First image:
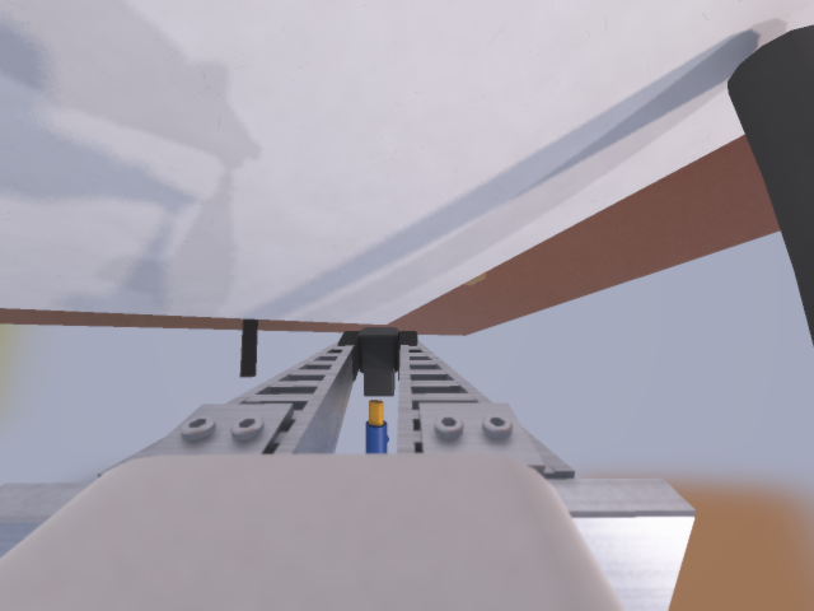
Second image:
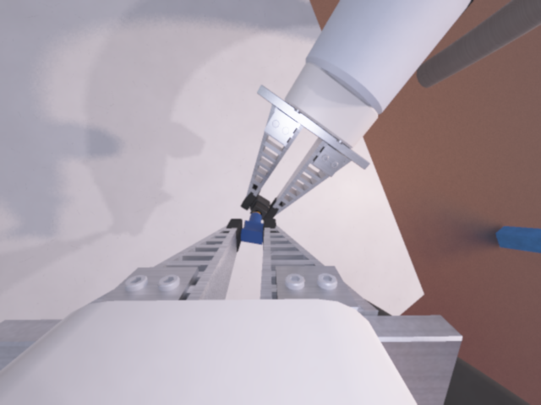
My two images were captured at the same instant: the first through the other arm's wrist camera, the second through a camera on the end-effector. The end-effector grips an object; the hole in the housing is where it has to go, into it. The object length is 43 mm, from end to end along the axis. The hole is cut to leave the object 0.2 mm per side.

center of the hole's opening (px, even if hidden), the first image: (379, 392)
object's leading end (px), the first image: (376, 401)
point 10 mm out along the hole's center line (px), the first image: (380, 416)
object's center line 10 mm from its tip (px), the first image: (376, 426)
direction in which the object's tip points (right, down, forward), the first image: [0.00, -1.00, -0.07]
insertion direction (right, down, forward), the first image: [0.00, -0.98, -0.18]
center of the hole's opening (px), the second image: (258, 213)
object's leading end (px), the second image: (256, 213)
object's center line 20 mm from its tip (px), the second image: (254, 222)
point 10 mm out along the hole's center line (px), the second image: (256, 218)
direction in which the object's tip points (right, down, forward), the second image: [-0.01, -0.25, 0.97]
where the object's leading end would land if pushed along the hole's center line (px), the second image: (256, 211)
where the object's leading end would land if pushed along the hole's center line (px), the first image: (375, 392)
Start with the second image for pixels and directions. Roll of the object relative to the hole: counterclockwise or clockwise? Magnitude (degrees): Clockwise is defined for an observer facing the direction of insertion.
Hard to tell from this view: probably between 2° clockwise and 32° counterclockwise. I'd look again from closer, or from another side.
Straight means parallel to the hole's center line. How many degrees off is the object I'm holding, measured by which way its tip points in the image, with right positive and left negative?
-2°
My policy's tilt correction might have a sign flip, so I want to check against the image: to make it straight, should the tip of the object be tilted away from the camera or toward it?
The tip should be tilted toward the camera.
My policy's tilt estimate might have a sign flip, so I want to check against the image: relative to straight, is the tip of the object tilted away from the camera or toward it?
The tip is tilted away from the camera.
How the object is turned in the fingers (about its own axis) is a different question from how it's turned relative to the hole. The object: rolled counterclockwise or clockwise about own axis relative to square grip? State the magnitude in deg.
Unclear from this view: somewhere between 40° clockwise and 6° clockwise. I'd look again from closer, or from another side.
